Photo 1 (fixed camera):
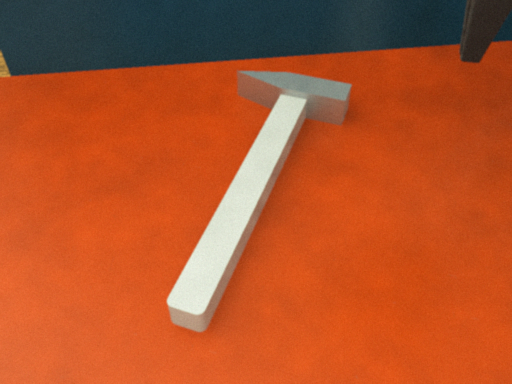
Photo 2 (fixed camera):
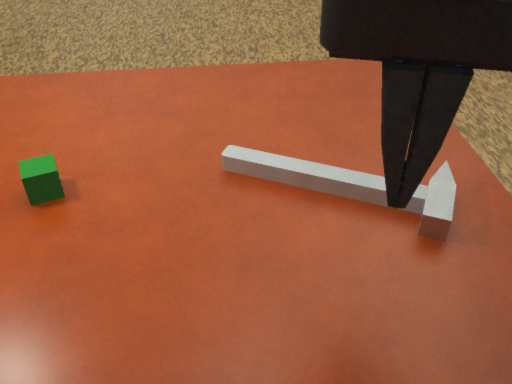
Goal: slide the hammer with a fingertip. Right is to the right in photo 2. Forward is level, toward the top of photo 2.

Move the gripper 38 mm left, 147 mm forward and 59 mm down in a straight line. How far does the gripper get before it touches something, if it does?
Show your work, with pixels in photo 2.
Path of the gripper's tip: (396, 204) to (320, 159)
Height above the table: 94 mm to 35 mm
Nothing is in the way.
Answer: All the way
